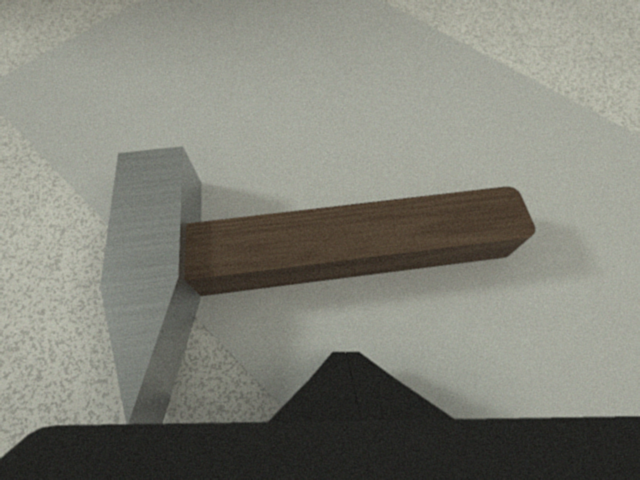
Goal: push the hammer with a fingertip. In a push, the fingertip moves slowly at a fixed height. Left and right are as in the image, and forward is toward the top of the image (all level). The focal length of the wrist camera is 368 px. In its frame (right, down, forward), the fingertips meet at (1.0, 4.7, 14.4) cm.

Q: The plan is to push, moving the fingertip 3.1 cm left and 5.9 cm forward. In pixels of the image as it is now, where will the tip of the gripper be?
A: (273, 227)

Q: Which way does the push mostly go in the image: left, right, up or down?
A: up

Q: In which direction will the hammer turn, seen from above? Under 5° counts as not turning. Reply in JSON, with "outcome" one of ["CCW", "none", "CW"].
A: {"outcome": "CCW"}

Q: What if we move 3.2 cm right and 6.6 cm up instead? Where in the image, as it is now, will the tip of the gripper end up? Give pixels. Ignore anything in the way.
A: (502, 321)
